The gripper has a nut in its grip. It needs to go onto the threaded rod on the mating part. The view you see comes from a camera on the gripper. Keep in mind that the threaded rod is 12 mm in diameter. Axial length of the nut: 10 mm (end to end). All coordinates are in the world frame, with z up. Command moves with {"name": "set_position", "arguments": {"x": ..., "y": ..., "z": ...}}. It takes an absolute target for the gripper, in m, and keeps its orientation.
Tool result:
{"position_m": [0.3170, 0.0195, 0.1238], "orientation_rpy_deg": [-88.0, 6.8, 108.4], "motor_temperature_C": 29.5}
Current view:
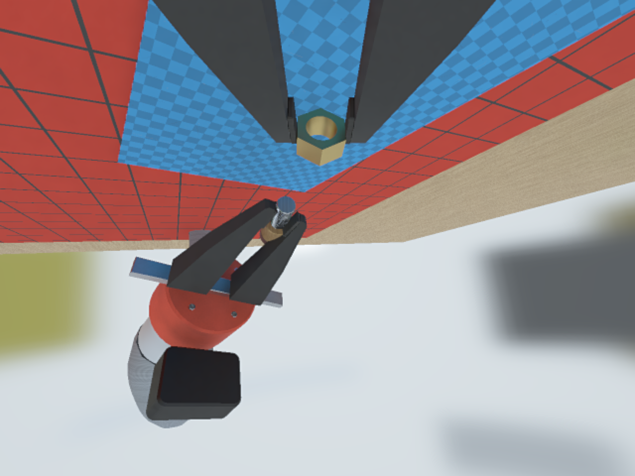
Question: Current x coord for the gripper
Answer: 0.3170
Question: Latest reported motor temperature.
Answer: 29.5 C
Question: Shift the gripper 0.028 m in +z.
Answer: {"name": "set_position", "arguments": {"x": 0.3170, "y": 0.0195, "z": 0.1518}}
